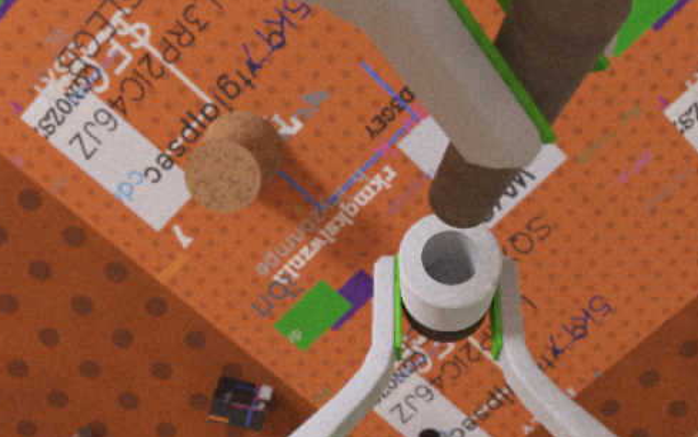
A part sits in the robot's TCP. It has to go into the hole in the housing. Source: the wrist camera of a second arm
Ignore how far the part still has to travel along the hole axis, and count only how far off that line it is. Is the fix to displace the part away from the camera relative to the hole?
No
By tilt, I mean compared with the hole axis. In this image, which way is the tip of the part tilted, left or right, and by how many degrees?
Left, 9.9 degrees
